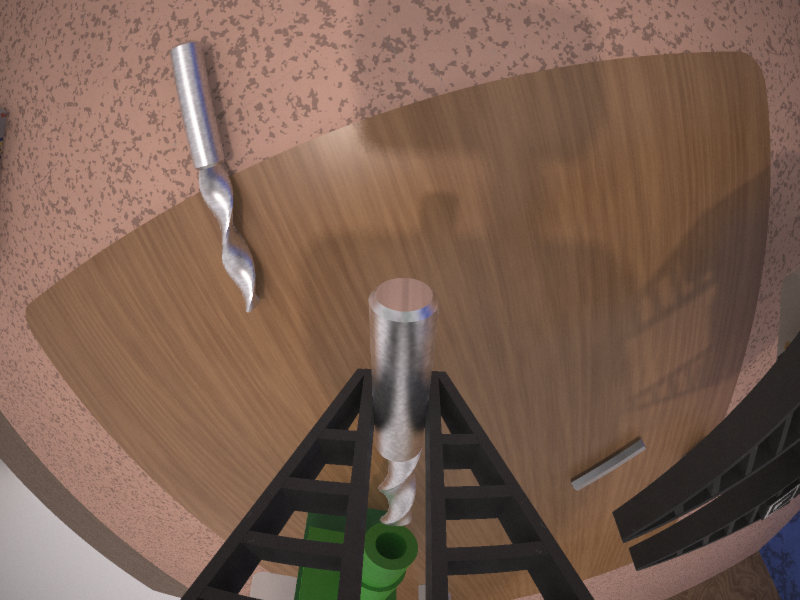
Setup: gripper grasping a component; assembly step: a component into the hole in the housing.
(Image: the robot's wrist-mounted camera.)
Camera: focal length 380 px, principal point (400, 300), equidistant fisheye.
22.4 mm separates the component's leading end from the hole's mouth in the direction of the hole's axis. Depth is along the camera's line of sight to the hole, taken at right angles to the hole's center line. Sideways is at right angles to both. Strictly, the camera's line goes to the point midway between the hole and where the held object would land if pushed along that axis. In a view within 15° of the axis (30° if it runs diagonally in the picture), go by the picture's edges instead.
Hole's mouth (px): (391, 545)
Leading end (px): (396, 519)
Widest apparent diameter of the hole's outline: 32 px
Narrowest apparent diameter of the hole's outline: 27 px
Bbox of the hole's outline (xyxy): [375, 531, 406, 559]
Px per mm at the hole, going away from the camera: 2.2
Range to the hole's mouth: 15.4 cm
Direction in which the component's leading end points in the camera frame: [-0.02, 0.80, 0.60]
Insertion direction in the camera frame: [-0.26, 0.84, 0.47]
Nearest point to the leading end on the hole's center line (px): (407, 520)
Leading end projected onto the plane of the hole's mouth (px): (381, 544)
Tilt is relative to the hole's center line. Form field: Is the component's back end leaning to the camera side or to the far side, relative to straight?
The back end leans 13.4° to the camera side.
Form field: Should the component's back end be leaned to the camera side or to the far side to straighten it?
The back end should be leaned 13.4° to the far side.
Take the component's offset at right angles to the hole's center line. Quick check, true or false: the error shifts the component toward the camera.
True
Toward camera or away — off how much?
2.0 mm toward the camera.
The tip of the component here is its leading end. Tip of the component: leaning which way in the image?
Right
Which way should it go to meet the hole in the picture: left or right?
Right
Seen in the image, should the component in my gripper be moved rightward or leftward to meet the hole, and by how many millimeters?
Rightward, 3.4 mm
